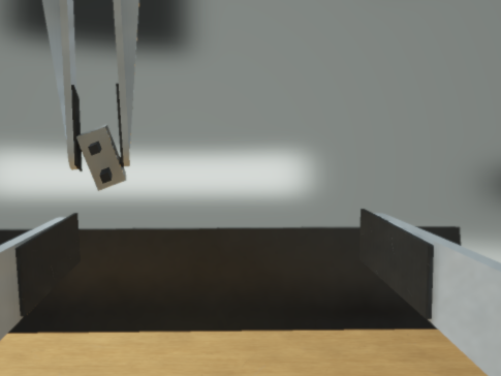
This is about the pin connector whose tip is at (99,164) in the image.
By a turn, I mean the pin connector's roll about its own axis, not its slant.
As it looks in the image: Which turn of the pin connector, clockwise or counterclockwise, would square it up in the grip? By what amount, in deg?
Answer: clockwise, 17°

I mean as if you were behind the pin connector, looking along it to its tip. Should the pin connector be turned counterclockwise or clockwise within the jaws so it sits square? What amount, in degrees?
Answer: counterclockwise, 17°

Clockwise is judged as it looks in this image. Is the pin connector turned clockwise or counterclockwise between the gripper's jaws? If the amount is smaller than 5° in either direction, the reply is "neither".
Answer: counterclockwise

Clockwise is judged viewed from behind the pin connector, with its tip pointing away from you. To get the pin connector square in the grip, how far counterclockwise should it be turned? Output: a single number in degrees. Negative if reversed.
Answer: 17
